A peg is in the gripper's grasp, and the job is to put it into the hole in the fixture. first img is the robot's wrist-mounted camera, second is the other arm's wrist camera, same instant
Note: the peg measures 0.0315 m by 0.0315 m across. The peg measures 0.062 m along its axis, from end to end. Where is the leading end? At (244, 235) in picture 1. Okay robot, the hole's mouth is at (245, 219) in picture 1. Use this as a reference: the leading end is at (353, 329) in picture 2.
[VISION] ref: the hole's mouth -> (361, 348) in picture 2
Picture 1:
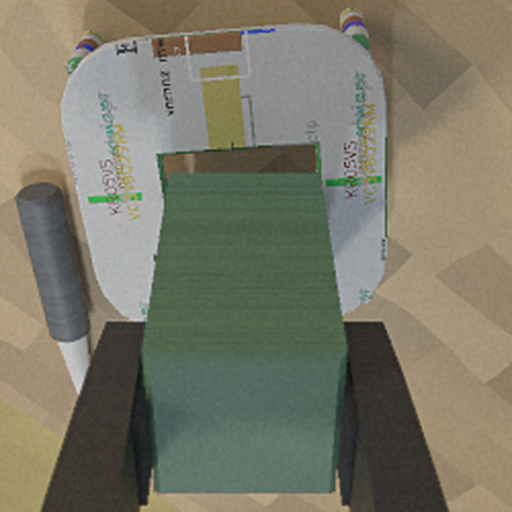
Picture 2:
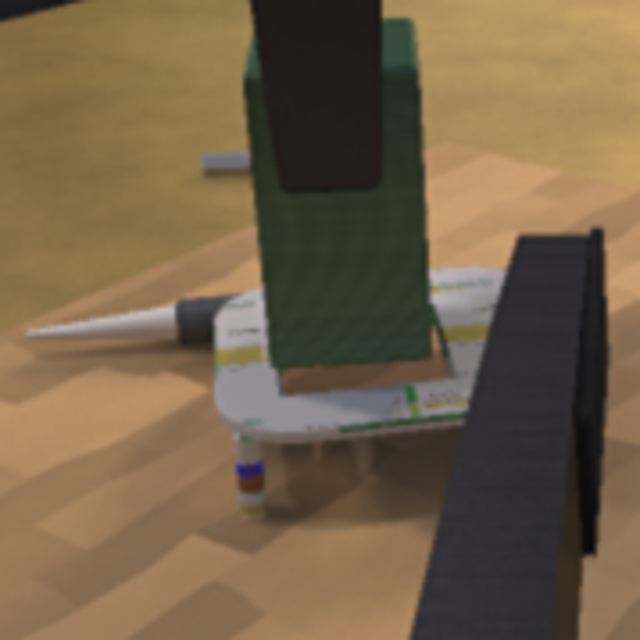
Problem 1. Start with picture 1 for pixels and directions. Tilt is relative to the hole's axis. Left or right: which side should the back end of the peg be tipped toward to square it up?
Left
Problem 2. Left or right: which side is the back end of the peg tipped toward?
Right
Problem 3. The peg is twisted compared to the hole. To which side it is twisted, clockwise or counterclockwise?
Clockwise
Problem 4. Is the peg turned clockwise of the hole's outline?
Yes.
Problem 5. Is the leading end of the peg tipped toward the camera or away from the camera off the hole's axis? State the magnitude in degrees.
0°
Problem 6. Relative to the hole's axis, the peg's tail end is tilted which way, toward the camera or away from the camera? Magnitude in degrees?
0°
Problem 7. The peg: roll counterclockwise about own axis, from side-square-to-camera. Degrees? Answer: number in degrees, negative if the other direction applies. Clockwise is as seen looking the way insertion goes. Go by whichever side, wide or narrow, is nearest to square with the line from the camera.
0
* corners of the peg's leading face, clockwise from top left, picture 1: (175, 175), (314, 175), (308, 290), (181, 290)
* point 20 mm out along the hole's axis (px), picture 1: (242, 268)
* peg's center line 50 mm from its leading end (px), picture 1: (244, 383)
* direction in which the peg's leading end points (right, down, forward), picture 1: [0.00, -0.59, 0.81]
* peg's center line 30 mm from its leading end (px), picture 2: (344, 196)
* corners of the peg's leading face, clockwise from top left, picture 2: (284, 302), (422, 293), (427, 359), (277, 369)
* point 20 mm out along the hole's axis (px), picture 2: (356, 260)
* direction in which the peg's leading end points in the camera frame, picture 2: [-0.03, 0.91, 0.41]
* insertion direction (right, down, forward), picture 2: [-0.03, 0.92, 0.39]
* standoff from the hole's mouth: 4.3 mm
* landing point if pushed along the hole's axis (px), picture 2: (354, 348)
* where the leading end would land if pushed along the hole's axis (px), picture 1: (245, 225)
